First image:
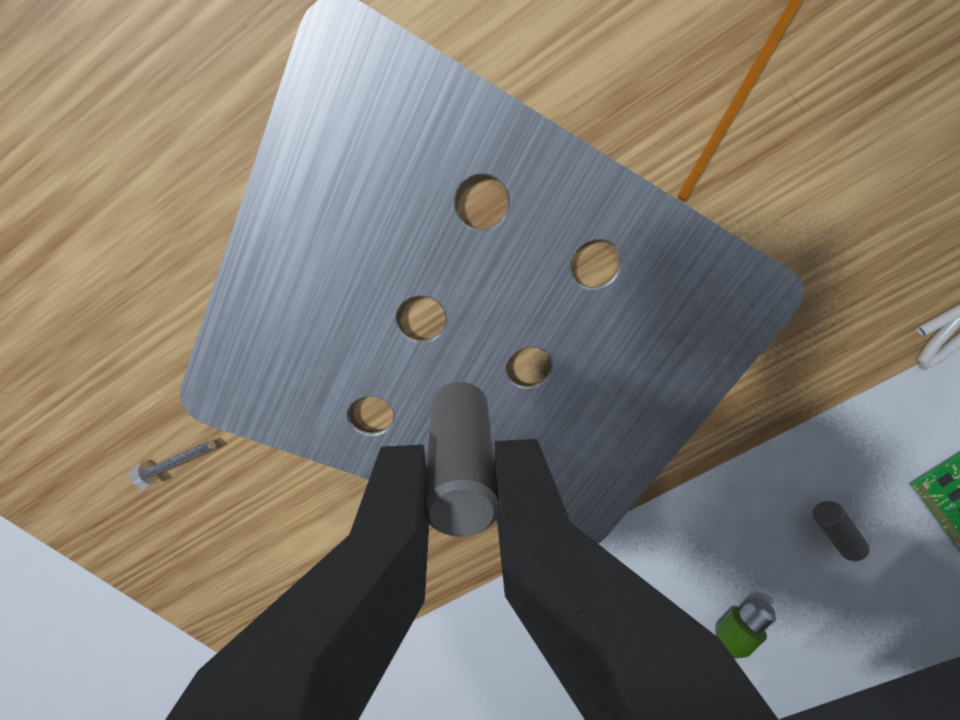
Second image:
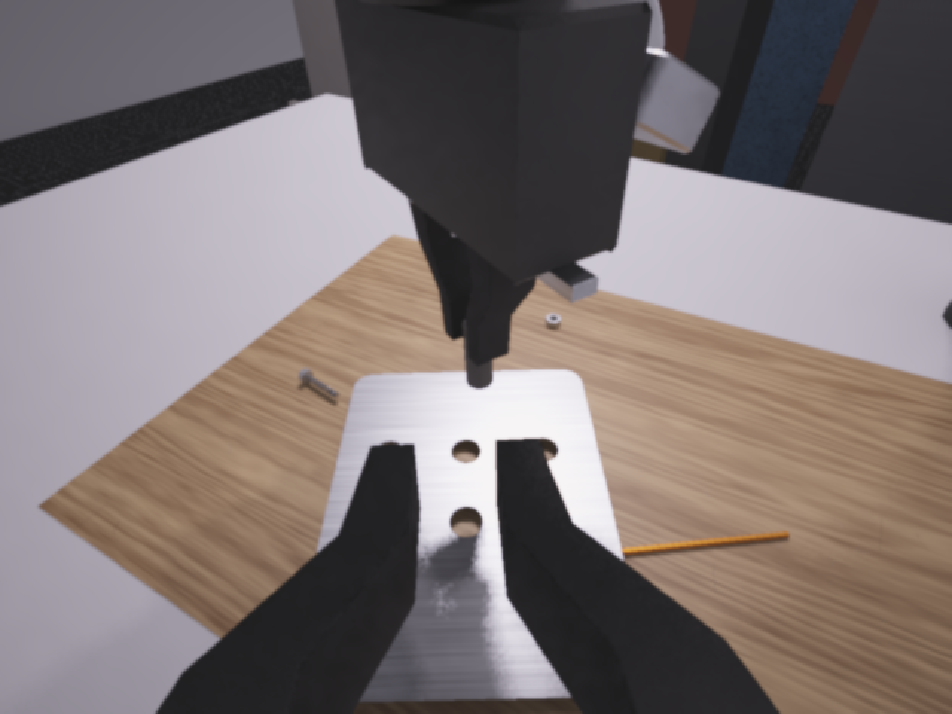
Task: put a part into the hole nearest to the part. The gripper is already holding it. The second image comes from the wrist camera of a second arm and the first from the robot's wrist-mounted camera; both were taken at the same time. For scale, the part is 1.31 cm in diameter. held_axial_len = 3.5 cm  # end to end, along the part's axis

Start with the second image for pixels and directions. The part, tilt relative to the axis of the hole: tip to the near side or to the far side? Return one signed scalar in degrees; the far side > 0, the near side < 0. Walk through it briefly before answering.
If it were straight, the part would be seen about 45° from end-on
It's seen about 47° from end-on
Its rear end leans 47 - 45 = 2° to the far side, so its tip points to the near side
Answer: -2
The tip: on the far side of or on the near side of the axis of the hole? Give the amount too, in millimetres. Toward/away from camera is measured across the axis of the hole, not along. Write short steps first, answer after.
The second image: tip at (479, 381), hole at (466, 451)
The first image: tip at (459, 403), hole at (421, 319)
Let g be the gap along the axis, d the offset away from the second image's camera, and s the offset to the right in the second image
s ≈ 8.3 mm
In the second image it looks 31.8 mm out along the axis: 0.61 g + 0.79 d - 0.02 s = 31.8
In the first image it looks 9.4 mm across the axis (right is positive): -0.92 d + 0.39 s = 9.4
Solving: g = 61.1 mm, d = -6.7 mm
Answer: 6.7 mm to the near side
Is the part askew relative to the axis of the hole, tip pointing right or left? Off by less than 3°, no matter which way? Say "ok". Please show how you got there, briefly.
Tip at (479, 381)
10 mm back along its center line: (479, 365)
If it were straight, that would be at (479, 366)
The difference has a component of 0.4 px left
At about 2.17 px/mm, that's 0.4 / 2.17 = 0.2 mm
Its rear end leans asin(0.2 / 10) = 1° that way, so its tip points right
Answer: ok
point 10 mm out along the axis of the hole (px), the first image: (420, 331)
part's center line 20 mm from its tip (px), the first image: (460, 458)
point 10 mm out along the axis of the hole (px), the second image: (465, 439)
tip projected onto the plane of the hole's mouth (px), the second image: (481, 460)
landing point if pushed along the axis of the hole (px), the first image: (449, 307)
